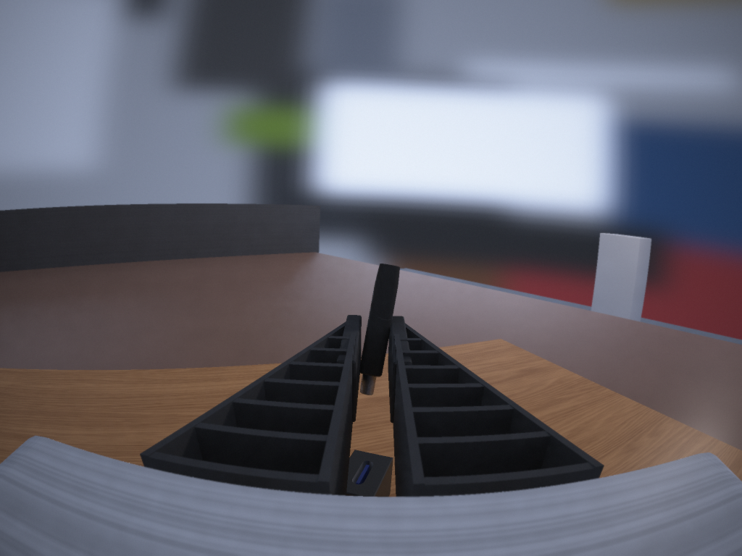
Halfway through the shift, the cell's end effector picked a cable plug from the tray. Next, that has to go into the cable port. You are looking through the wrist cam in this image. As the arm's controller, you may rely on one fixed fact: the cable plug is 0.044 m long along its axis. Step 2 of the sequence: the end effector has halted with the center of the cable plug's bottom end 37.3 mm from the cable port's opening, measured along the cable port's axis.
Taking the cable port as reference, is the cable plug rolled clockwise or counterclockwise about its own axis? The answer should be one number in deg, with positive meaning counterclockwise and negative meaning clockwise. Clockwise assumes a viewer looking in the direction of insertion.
17

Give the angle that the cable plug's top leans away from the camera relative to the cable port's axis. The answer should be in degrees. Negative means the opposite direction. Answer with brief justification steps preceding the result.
If it were straight, the cable plug would be seen about 64° from end-on
It's seen about 78° from end-on
Its top leans 78 - 64 = 14° away from the camera, so its tip points towards the camera
=> 14

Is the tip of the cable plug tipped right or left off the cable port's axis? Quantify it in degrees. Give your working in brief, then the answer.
Tip at (366, 389)
30 mm back along its center line: (381, 306)
If it were straight, that would be at (370, 308)
The difference has a component of 11.8 px right
At about 2.94 px/mm, that's 11.8 / 2.94 = 4.0 mm
Its top leans asin(4.0 / 30) = 8° that way, so its tip points left
=> left, 8 deg
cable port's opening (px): (363, 472)
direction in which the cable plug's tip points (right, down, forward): [-0.18, 0.98, -0.08]
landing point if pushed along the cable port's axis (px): (363, 472)
